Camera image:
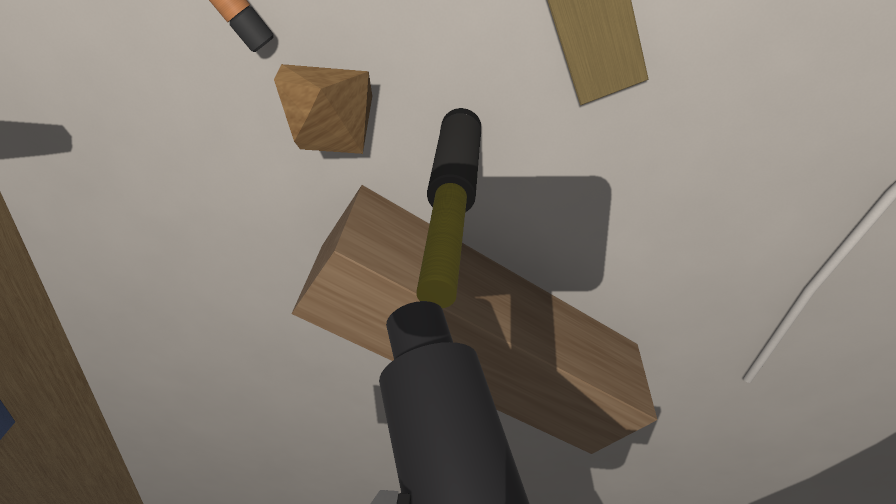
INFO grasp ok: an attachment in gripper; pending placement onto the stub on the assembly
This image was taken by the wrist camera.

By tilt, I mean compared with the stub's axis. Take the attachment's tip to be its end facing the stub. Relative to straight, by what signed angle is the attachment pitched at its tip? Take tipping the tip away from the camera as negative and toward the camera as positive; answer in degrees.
+6°

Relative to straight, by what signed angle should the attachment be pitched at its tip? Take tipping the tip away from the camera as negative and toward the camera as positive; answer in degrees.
-6°

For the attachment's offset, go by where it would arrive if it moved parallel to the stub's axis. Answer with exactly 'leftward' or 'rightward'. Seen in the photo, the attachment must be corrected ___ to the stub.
rightward

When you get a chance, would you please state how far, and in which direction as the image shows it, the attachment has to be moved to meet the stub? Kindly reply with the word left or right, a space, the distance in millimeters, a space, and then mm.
right 4.8 mm

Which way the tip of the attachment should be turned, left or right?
It should be turned to the right.

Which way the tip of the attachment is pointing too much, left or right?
It points too much to the left.
